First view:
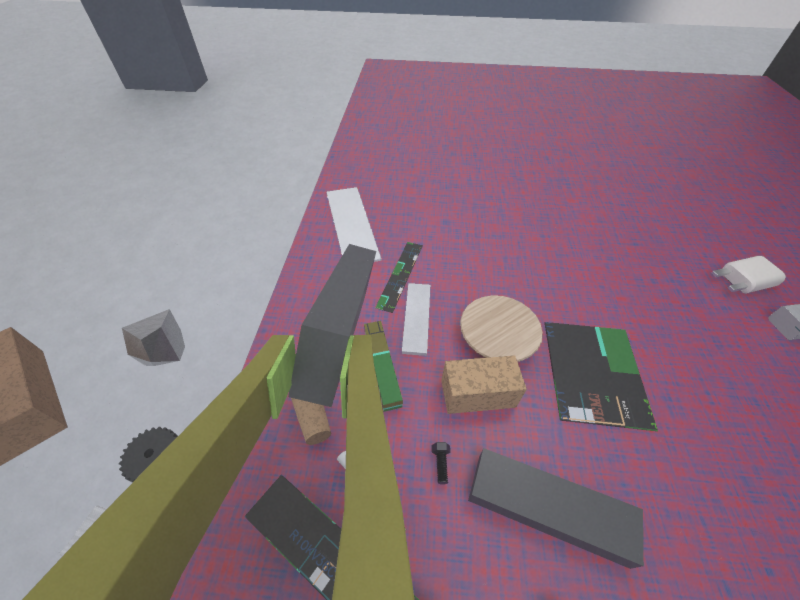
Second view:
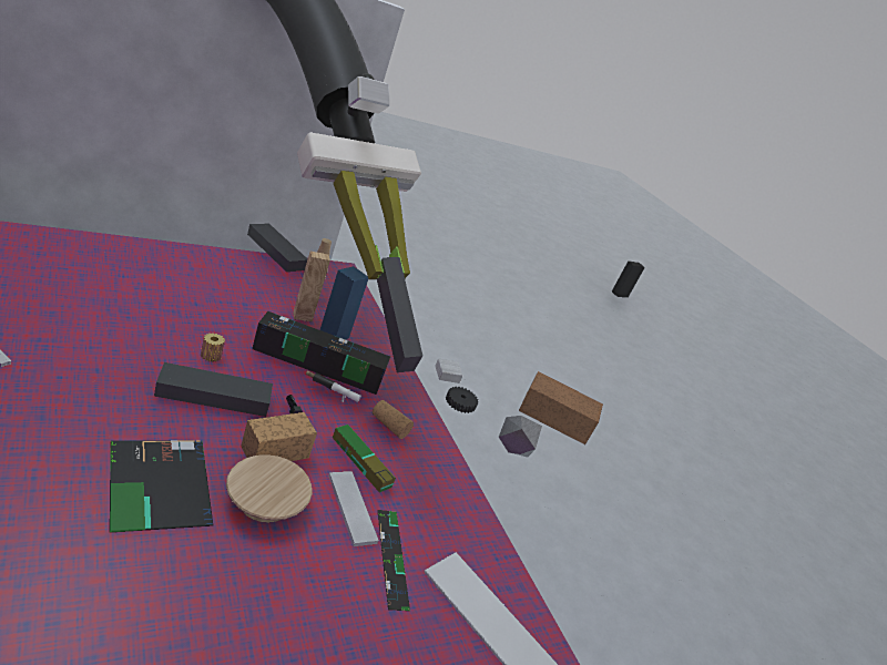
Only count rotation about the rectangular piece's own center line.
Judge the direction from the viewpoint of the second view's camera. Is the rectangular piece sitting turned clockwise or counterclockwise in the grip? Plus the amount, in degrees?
counterclockwise, 15 degrees

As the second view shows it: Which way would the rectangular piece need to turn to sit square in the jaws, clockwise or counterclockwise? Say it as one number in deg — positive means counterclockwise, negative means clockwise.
-15
